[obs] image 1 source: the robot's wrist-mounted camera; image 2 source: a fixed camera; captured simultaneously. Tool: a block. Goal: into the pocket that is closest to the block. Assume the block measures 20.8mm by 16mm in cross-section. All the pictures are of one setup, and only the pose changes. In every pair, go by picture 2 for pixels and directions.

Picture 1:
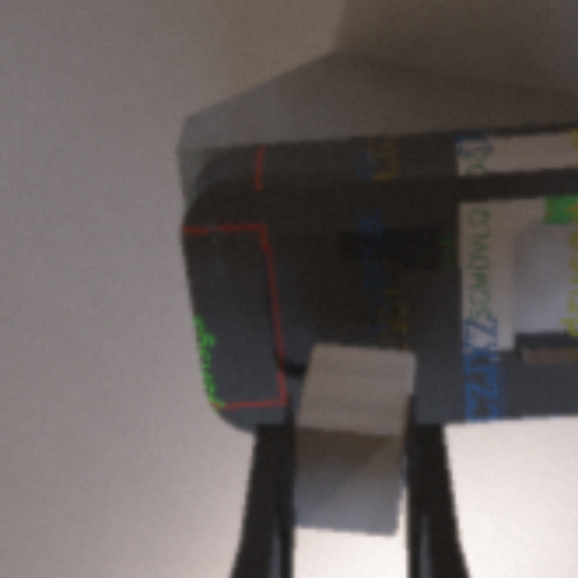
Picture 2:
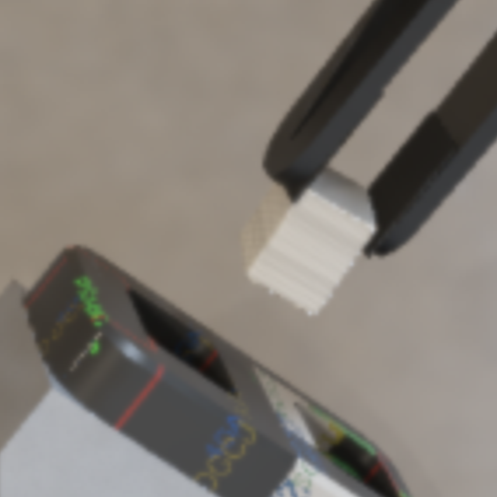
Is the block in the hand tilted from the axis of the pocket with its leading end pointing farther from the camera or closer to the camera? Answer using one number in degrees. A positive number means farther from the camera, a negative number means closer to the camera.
7

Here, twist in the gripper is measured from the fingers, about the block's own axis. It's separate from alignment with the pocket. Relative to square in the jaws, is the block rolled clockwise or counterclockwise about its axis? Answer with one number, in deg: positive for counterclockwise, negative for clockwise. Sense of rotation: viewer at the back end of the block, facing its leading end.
-2

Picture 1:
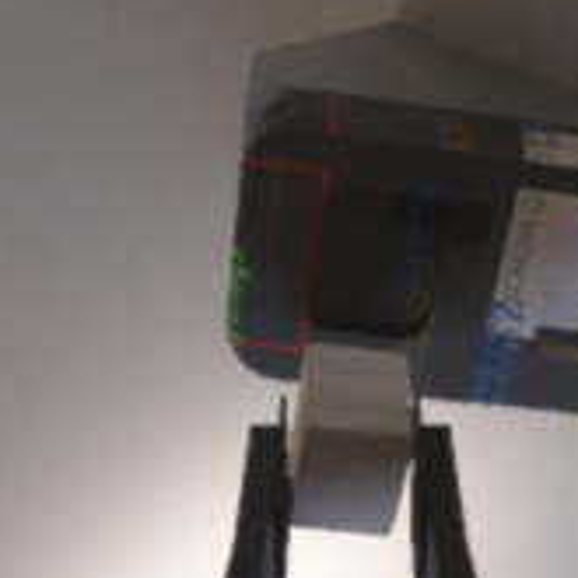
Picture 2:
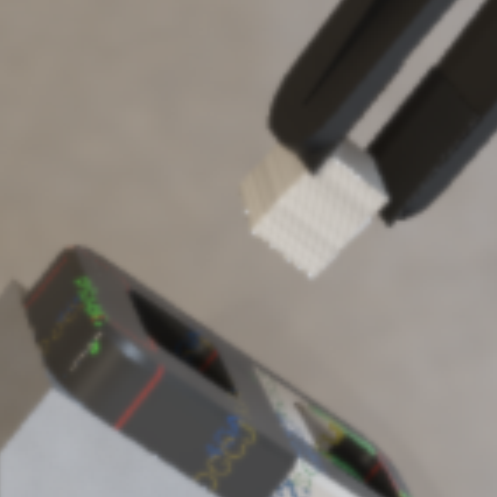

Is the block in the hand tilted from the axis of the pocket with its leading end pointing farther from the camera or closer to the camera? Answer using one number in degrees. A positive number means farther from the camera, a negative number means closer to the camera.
4

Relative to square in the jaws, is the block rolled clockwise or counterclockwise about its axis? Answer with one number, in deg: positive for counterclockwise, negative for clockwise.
-9

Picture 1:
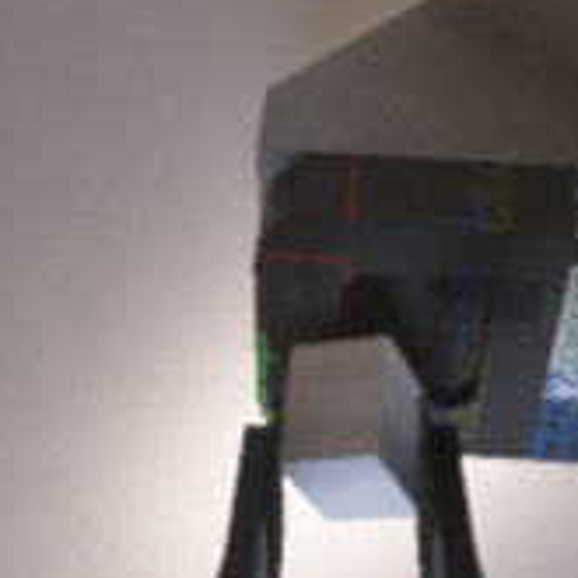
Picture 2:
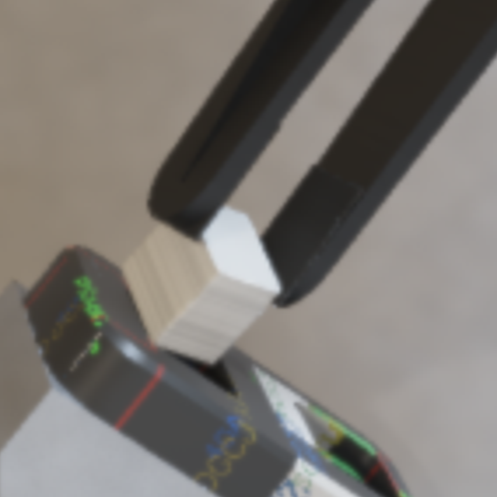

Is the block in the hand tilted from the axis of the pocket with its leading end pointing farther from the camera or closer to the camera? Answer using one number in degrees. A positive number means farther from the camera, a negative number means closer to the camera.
15

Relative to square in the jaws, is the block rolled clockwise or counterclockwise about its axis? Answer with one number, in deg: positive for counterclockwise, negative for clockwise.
20

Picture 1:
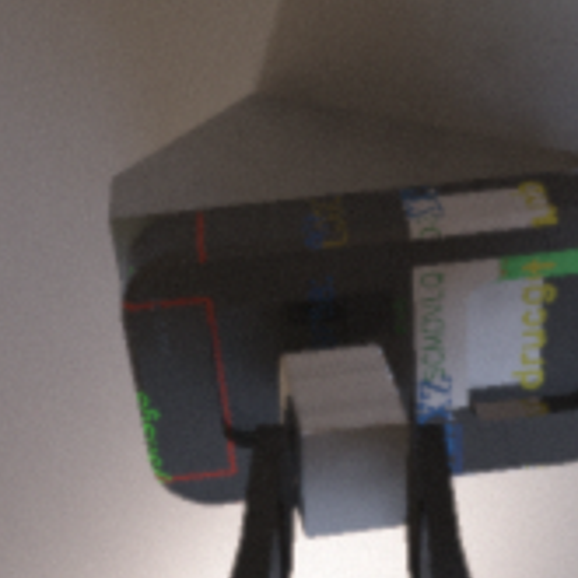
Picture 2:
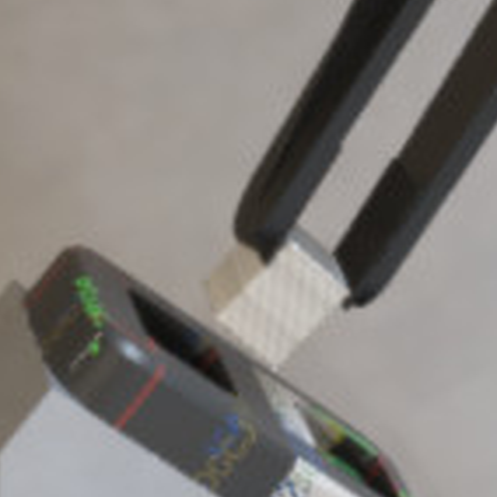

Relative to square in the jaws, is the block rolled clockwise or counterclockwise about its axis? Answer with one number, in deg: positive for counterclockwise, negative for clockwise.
0

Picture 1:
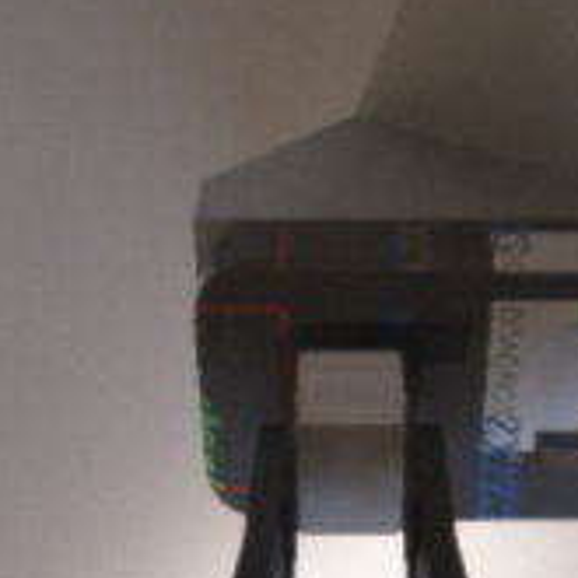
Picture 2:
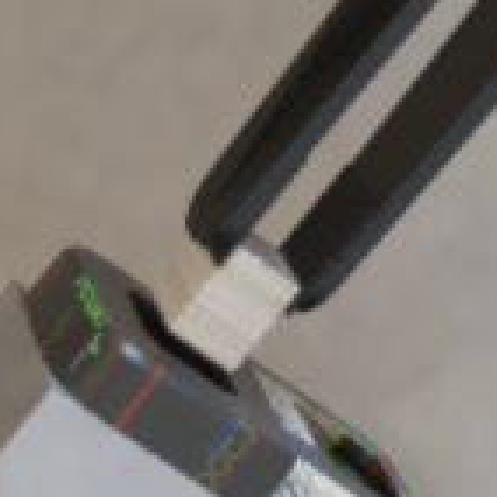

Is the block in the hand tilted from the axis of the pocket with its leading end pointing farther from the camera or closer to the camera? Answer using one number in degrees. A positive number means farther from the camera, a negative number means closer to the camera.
0

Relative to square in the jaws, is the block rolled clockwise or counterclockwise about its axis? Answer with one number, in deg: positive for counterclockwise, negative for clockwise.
0

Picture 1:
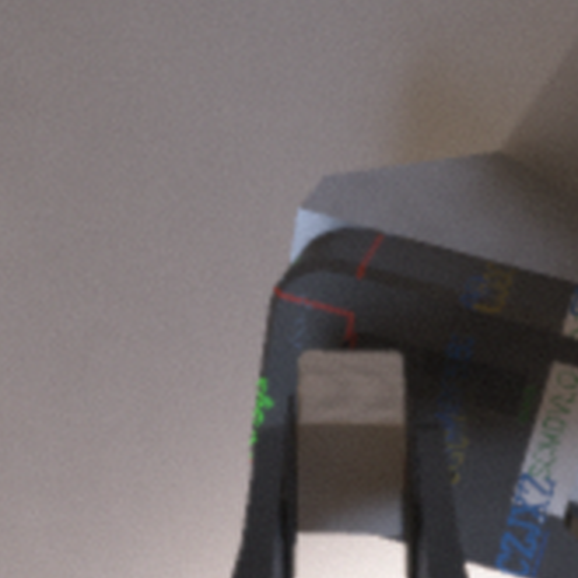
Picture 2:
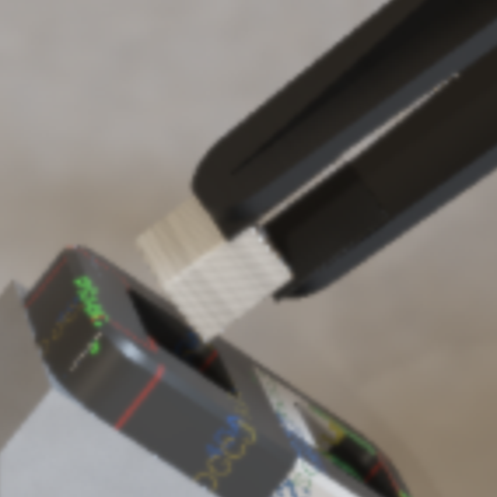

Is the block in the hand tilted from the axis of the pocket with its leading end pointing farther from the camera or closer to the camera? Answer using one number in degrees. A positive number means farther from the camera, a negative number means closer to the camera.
-7

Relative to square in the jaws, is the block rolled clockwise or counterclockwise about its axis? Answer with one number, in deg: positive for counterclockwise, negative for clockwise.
-1
